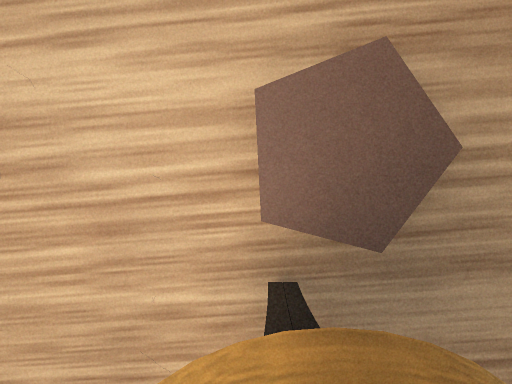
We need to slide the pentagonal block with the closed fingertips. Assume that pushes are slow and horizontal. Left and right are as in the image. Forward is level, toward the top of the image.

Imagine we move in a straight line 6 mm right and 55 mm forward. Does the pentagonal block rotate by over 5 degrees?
Yes

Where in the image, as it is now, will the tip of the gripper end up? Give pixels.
(298, 162)
